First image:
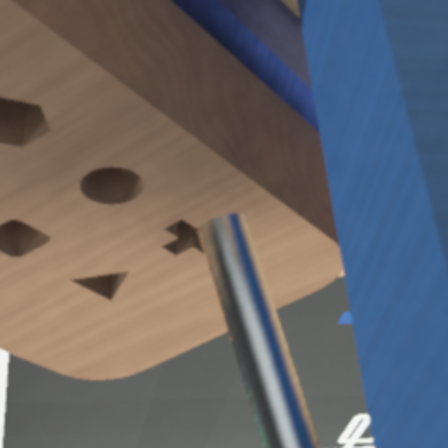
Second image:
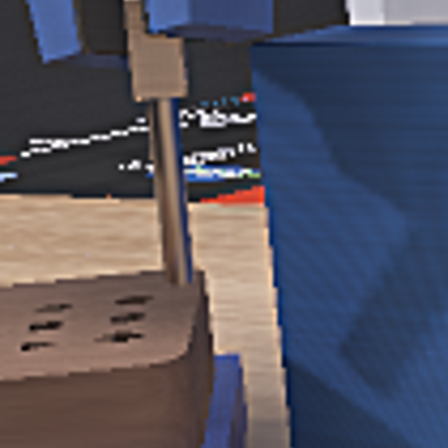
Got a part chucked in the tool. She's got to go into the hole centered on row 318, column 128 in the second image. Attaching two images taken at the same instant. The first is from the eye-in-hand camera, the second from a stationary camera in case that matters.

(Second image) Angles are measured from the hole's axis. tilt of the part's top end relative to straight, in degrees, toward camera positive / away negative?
+18°
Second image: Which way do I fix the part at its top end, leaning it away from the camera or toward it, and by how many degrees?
Away from the camera, 18°
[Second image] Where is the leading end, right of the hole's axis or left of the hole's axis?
Right
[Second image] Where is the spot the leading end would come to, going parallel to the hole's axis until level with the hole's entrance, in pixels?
x=184, y=319
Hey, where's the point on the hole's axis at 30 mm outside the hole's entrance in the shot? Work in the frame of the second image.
x=107, y=149
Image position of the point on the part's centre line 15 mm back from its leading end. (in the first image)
x=263, y=357
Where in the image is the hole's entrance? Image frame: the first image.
x=112, y=186
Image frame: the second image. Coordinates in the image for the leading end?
x=179, y=277
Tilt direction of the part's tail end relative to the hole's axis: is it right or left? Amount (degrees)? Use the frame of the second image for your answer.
1° right
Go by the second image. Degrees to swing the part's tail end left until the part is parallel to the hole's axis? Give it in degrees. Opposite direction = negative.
1
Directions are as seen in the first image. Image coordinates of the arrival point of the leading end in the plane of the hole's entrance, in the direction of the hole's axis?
x=217, y=170
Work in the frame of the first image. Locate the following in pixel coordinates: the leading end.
x=221, y=224
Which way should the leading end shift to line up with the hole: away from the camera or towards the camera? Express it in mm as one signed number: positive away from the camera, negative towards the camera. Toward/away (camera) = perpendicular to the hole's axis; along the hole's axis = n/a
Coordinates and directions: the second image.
7
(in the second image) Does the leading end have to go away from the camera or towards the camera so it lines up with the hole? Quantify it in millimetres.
7 mm away
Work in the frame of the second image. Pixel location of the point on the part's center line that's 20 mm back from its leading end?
x=169, y=173
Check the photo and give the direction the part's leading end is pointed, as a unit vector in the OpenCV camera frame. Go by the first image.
[-0.35, -0.85, 0.40]
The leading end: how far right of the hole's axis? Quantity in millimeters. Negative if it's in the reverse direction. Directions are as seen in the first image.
12
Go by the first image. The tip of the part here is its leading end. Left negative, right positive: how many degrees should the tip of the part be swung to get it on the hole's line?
13°
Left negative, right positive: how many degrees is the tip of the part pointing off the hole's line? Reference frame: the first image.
-13°
